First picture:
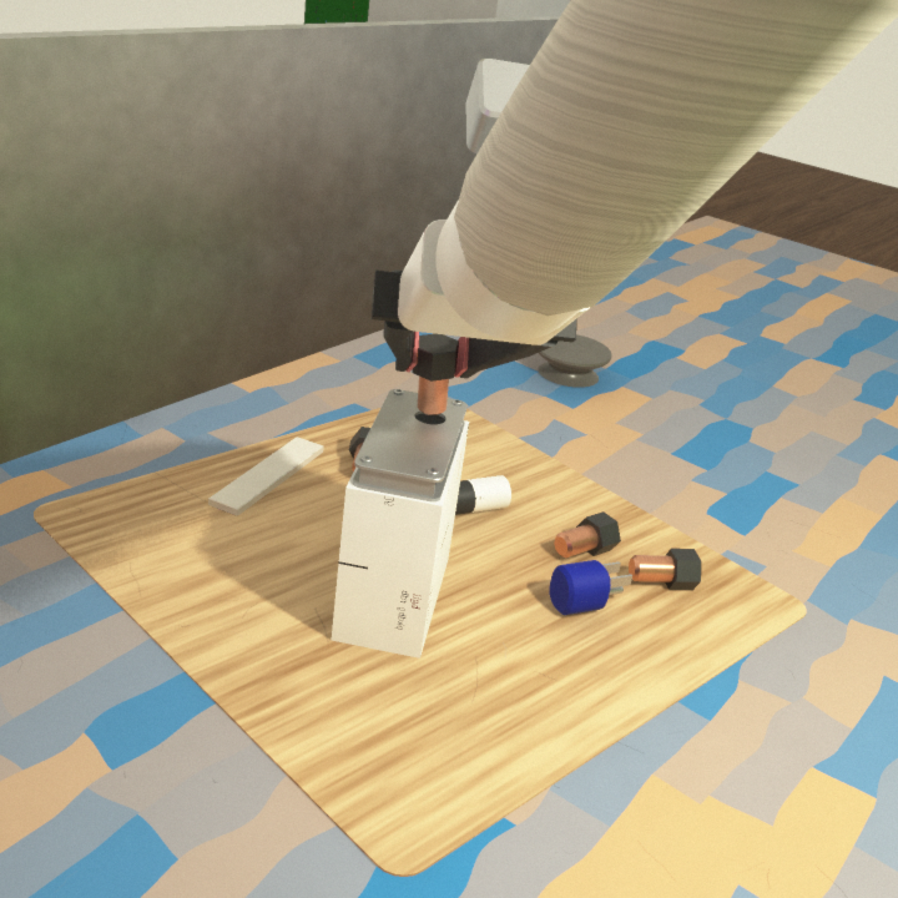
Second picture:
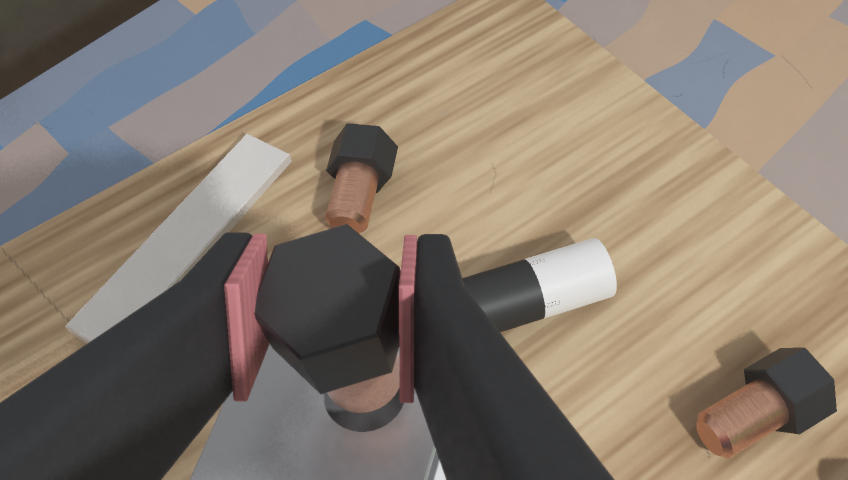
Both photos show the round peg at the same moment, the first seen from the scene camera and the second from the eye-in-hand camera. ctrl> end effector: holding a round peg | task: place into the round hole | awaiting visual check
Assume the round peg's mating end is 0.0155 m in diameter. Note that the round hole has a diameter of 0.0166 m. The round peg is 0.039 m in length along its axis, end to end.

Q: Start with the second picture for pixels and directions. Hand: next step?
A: Tilt the round peg's back end 4° right and 3° away from the camera, pivoting on its lower end. Move the round peg 0.7 mm left and 1.2 mm towards the camera. Then slide it straight in.
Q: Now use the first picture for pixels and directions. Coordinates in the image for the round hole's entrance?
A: (430, 417)
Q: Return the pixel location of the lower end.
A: (431, 409)
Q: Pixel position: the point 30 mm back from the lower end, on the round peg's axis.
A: (435, 359)
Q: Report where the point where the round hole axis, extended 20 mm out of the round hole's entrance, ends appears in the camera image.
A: (435, 382)
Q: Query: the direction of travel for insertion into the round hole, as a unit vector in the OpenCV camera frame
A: [-0.13, 0.87, 0.47]
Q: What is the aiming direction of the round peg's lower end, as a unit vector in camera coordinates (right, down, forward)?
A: [-0.07, 0.84, 0.53]
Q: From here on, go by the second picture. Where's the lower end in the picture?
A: (364, 378)
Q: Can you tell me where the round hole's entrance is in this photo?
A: (364, 392)
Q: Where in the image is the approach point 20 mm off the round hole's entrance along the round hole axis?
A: (353, 346)
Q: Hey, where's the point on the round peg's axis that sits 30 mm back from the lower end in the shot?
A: (335, 312)
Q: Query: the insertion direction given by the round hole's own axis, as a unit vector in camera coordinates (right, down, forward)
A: [0.04, 0.56, 0.83]
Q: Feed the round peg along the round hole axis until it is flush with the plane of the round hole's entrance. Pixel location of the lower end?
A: (366, 386)
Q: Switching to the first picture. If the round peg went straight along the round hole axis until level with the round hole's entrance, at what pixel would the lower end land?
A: (430, 416)
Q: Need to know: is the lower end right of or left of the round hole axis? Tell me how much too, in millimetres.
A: right, 0.1 mm
